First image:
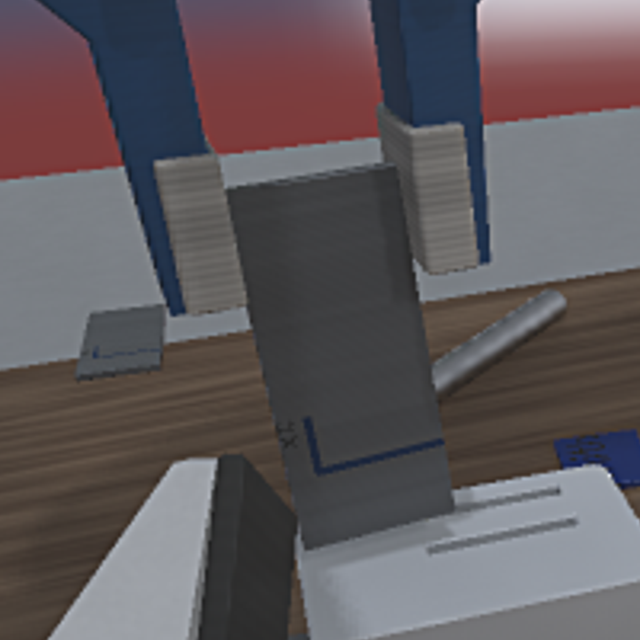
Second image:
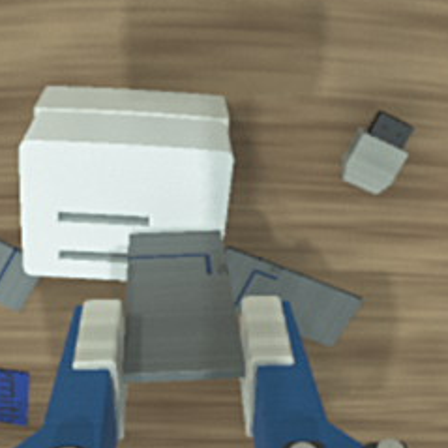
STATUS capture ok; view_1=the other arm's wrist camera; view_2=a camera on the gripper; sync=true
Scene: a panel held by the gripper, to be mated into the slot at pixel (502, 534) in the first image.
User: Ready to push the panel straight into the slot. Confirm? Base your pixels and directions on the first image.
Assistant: Not yet. Twist the panel 6° clockwise, as seen from its tail end. Shift the panel 20.4 mm to the right and 1.5 mm away from the viewer. Then push it straight in.
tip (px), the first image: (380, 528)
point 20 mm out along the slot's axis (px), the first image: (490, 432)
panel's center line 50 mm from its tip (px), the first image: (323, 248)
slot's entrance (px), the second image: (103, 219)
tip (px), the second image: (174, 234)
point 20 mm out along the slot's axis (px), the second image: (97, 254)
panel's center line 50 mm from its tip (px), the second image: (182, 343)
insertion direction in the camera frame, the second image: [-0.01, -0.62, 0.78]
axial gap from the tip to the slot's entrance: 5.4 mm
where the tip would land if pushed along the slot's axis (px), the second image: (174, 225)
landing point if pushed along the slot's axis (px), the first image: (385, 555)
